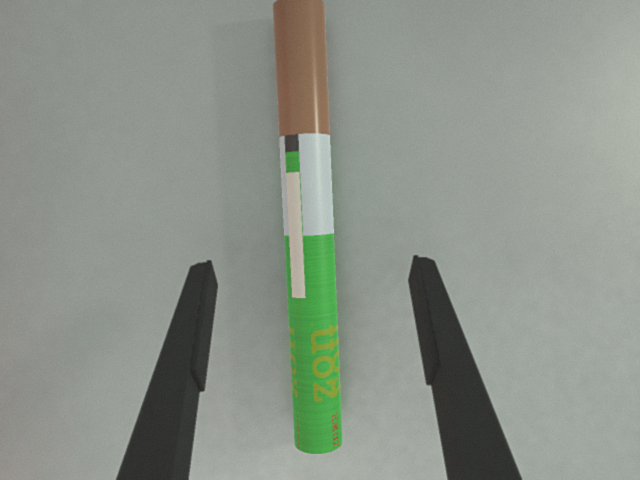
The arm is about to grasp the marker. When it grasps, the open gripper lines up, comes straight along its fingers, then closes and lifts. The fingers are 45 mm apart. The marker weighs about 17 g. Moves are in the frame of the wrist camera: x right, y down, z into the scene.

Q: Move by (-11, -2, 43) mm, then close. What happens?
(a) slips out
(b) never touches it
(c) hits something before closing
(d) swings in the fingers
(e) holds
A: e
